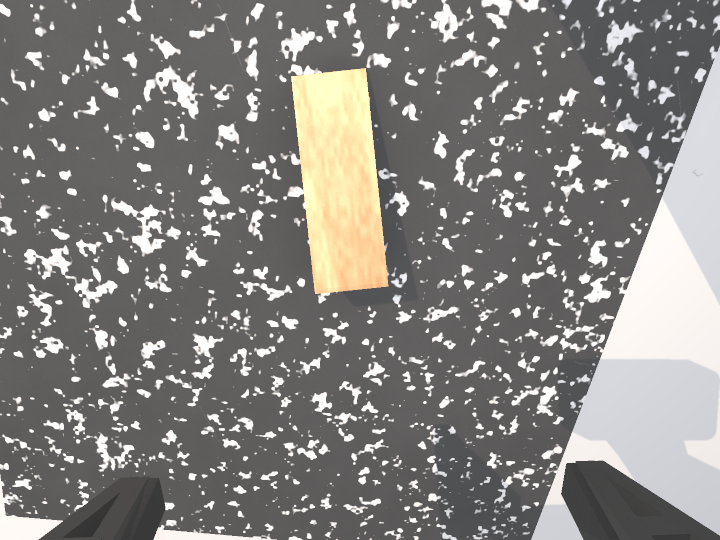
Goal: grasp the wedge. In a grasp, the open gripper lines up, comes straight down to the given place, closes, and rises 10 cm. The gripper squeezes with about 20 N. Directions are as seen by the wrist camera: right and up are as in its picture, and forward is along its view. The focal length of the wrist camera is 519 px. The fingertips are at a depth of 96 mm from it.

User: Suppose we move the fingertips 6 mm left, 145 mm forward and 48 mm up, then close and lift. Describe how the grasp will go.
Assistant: It's held firmly, and lifts cleanly.
